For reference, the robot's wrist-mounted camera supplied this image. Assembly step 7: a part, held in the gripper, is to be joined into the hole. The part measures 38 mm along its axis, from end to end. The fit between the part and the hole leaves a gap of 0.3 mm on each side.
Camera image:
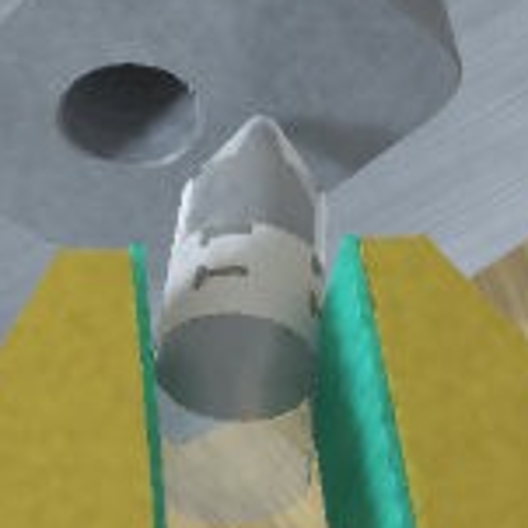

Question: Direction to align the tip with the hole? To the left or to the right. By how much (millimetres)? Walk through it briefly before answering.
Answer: Tip at [262, 129], hole at [130, 118]
Gap along the axis ≈ 1.9 mm
Pushed straight in, it lands at [261, 114]
Its miss has a component of 131.3 px to the right
Scale that way ≈ 11.12 px/mm
Offset = 131.3 / 11.12 = 11.8 mm
Answer: 11.8 mm left

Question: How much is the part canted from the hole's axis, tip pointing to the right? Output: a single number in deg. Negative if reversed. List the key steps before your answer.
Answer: Tip at [262, 129]
30 mm back along its center line: [232, 388]
If it were straight, that would be at [277, 415]
The difference has a component of 46.5 px to the left
At about 13.95 px/mm, that's 46.5 / 13.95 = 3.3 mm
Its back end leans asin(3.3 / 30) = 6° that way, so its tip points to the right
Answer: 6

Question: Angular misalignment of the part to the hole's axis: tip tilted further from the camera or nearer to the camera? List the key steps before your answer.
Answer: If it were straight, the part would be seen about 45° from end-on
It's seen about 38° from end-on
Its back end leans 45 - 38 = 7° nearer to the camera, so its tip points further from the camera
Answer: Further

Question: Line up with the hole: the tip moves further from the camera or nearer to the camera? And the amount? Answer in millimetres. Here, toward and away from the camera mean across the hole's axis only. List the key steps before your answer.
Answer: Tip at [262, 129], hole at [130, 118]
Gap along the axis ≈ 1.9 mm
Pushed straight in, it lands at [261, 114]
Its miss has a component of 1.6 px nearer to the camera
Scale that way ≈ 7.99 px/mm
Offset = 1.6 / 7.99 = 0.2 mm
Answer: 0.2 mm further

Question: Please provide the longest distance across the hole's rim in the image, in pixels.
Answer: 140

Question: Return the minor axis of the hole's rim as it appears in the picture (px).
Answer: 100

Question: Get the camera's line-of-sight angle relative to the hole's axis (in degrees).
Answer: 44

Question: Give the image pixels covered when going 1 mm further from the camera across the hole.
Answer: 8.0

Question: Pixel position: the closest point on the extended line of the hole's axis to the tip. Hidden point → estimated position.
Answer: [129, 133]
